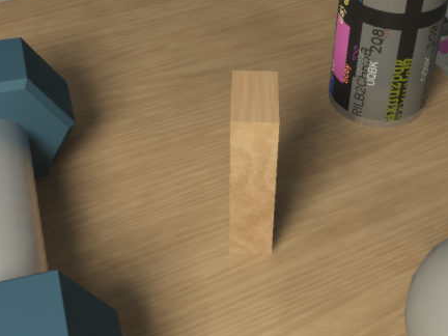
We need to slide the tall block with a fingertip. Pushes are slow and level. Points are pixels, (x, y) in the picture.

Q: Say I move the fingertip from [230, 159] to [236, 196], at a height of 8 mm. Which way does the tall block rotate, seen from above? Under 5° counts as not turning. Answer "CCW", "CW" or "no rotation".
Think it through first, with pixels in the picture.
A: In the picture, it goes mostly down.
The center of mass is at [252, 165]. Projected to the push's height, it's at [251, 213].
The push's line passes left of the center of mass.
Pushing down, left of the center of mass, turns it counterclockwise.
Answer: CCW
